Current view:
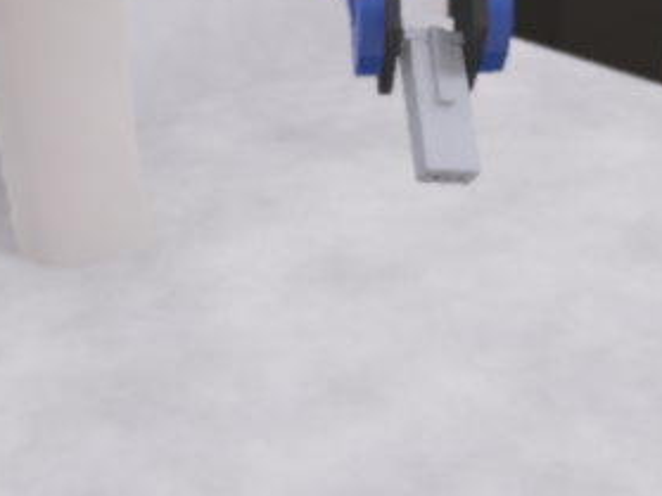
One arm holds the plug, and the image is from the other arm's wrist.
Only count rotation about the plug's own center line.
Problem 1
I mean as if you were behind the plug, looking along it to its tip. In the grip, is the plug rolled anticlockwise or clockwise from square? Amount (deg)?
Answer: anticlockwise, 17.6°
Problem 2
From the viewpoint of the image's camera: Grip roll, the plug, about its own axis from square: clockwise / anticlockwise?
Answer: clockwise
